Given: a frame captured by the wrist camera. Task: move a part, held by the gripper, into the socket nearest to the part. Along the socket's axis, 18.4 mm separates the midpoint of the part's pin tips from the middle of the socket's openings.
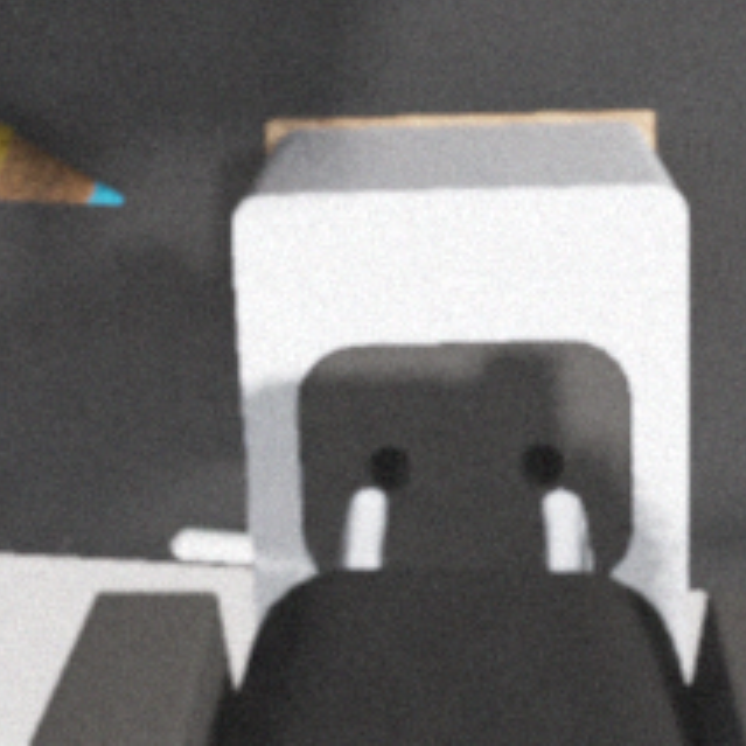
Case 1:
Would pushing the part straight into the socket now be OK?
Not yet. Tilt the part's tail end 4 degrees to the far side, pivoting on its leading end. Move the part 10.7 mm to the far side. Then guide it straight in.

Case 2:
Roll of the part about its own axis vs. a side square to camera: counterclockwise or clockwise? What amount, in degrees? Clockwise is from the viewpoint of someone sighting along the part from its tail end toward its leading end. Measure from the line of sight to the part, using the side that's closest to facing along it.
1 degree counterclockwise

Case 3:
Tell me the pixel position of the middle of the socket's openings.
x=466, y=467

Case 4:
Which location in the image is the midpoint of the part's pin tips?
x=465, y=509

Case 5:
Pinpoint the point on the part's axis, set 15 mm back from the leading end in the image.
x=464, y=646

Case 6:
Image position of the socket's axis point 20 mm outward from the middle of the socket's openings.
x=467, y=621

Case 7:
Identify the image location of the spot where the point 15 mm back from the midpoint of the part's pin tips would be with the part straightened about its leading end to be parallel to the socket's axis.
x=466, y=658

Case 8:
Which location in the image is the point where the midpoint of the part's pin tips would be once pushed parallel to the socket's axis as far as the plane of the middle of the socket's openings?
x=464, y=385
